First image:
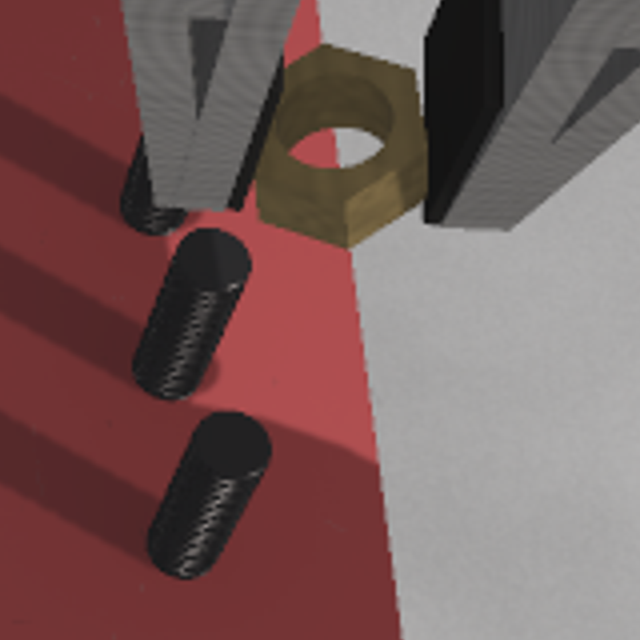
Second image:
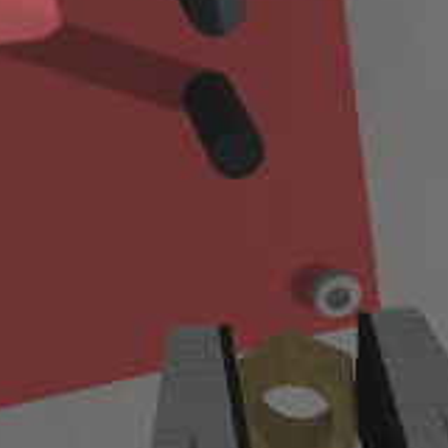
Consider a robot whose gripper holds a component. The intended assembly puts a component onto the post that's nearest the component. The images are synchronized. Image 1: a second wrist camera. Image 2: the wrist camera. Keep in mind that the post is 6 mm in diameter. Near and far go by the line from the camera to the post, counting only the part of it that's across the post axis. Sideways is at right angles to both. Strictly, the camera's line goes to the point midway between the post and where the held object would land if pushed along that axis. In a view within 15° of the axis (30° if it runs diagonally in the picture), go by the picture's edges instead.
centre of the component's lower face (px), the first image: (338, 173)
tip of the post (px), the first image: (233, 443)
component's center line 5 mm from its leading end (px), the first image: (334, 121)
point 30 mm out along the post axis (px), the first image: (352, 202)
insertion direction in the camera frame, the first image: [-0.13, 0.48, 0.87]
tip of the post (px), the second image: (238, 154)
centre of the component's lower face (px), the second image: (297, 384)
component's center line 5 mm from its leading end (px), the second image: (293, 420)
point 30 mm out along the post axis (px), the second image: (310, 294)
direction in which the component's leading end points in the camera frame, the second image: [0.11, -0.32, 0.94]
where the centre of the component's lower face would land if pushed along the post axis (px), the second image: (209, 191)
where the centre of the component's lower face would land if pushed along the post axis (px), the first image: (189, 483)

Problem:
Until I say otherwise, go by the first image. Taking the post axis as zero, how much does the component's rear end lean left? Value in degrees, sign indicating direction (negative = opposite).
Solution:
+16.5

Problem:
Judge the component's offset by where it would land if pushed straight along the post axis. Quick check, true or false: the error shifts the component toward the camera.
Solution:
True

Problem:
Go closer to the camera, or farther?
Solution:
Farther.
